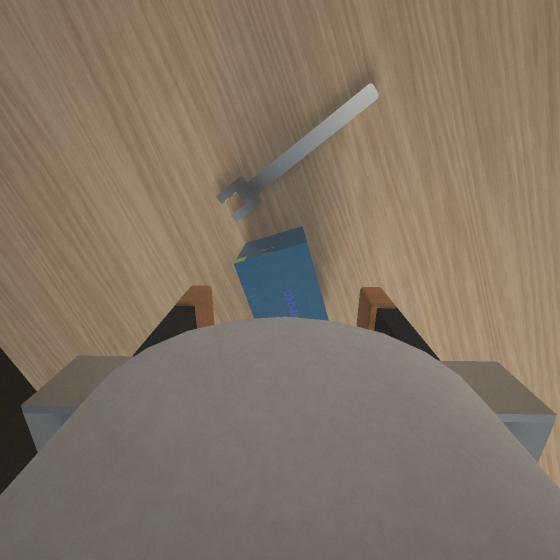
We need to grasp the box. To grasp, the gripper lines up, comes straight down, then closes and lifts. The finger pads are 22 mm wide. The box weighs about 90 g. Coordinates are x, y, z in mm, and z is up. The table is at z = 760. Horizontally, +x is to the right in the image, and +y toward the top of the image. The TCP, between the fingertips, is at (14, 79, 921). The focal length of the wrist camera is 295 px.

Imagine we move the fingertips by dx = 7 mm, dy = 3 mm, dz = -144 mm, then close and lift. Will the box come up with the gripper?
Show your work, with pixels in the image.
Open fingertips: (257, 238) and (329, 238)
Their height above the table: 17 mm
Way in: a finger hits the box at (250, 258).
Answer: No.

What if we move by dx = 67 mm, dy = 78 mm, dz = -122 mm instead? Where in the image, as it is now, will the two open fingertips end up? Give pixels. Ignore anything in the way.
(332, 145) and (420, 145)

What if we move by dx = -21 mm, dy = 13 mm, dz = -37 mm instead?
(189, 260) and (306, 261)

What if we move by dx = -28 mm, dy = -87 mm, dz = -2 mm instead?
(177, 449) and (293, 451)

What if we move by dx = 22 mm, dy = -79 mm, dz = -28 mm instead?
(268, 404) and (371, 406)

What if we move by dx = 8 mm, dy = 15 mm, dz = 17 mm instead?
(221, 295) and (393, 297)

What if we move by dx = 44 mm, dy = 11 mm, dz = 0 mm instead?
(311, 289) and (461, 291)

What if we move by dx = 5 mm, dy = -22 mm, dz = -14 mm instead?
(232, 337) and (357, 338)
